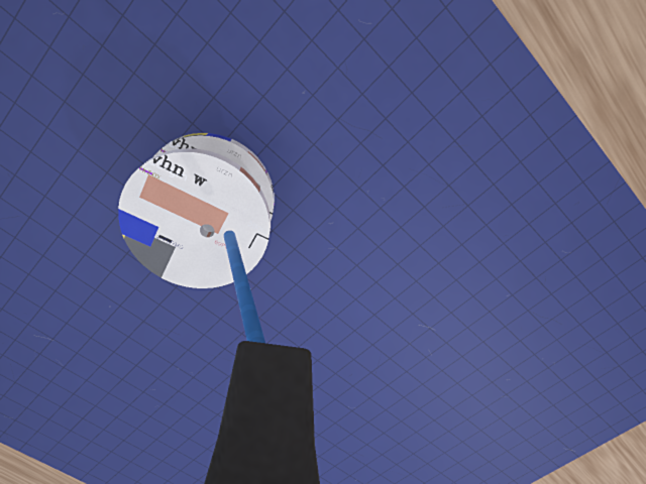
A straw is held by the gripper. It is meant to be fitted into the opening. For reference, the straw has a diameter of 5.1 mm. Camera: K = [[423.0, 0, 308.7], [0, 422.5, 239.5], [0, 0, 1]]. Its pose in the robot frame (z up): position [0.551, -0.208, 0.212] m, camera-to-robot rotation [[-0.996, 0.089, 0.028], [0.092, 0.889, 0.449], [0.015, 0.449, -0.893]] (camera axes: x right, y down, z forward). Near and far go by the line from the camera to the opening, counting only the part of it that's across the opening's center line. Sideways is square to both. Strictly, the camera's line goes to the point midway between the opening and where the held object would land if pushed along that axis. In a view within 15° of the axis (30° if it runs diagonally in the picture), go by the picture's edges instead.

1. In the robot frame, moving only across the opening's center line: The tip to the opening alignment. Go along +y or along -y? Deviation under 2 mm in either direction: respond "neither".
+y
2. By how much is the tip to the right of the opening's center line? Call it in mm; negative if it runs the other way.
9.7
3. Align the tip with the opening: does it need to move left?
yes
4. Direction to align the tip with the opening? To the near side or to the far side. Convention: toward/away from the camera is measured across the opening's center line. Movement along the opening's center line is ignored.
far side
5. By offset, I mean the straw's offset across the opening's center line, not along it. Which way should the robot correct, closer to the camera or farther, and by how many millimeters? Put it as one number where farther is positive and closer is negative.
+8.9 mm
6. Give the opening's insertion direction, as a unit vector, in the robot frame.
[0.00, 0.00, -1.00]
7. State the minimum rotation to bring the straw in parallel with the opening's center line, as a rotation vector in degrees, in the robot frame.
[4, 15, 0]
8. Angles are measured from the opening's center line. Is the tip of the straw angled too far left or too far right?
Too far left
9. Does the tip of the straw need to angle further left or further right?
Further right
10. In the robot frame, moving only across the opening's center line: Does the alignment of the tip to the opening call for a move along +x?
yes
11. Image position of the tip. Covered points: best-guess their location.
(229, 235)
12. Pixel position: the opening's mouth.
(207, 230)
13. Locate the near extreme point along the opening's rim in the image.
(209, 224)
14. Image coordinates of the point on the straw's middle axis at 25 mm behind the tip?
(237, 266)
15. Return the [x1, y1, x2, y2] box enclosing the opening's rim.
[199, 224, 214, 237]
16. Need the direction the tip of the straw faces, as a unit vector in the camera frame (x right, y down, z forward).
[-0.27, -0.47, 0.84]
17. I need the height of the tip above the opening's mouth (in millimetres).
13.1
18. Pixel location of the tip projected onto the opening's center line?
(201, 243)
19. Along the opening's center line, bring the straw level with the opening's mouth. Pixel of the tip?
(233, 222)
